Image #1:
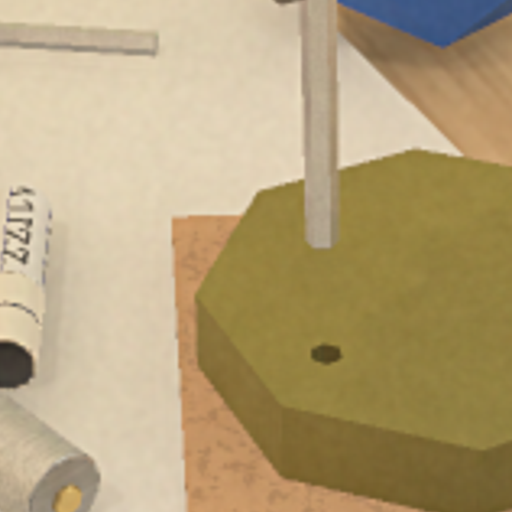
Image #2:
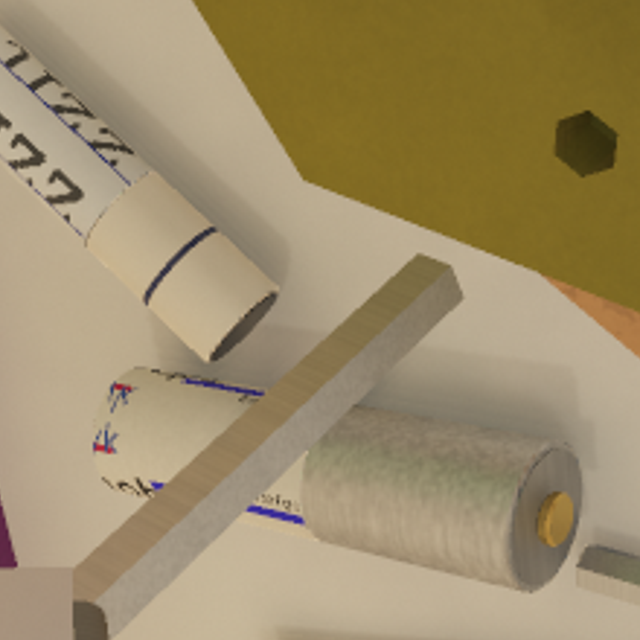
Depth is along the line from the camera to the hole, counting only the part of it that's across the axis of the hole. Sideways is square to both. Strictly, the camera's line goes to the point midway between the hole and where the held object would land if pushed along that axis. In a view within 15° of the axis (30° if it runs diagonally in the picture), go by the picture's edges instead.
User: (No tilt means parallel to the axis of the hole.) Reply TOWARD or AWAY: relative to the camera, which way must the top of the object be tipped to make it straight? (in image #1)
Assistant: AWAY

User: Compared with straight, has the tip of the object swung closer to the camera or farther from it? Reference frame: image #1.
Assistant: farther

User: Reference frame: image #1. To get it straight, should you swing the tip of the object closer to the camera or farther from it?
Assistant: closer

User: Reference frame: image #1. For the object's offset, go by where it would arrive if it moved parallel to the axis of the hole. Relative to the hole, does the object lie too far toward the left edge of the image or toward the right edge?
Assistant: It lies too far toward the left edge.

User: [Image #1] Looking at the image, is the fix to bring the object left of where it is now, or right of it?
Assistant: The fix is to bring it right.

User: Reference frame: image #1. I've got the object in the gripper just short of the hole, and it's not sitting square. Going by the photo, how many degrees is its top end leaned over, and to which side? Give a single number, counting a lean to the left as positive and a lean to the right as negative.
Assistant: 2°

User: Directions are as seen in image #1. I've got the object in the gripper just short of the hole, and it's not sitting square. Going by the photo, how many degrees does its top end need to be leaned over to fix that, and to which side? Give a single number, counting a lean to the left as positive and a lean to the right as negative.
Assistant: -2°

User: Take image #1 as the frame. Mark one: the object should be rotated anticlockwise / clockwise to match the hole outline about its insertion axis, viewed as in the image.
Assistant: clockwise

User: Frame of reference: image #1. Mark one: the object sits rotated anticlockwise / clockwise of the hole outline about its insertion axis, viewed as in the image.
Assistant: anticlockwise

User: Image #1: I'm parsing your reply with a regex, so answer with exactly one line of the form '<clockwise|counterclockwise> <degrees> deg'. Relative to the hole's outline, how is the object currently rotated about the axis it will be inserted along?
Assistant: counterclockwise 24 deg
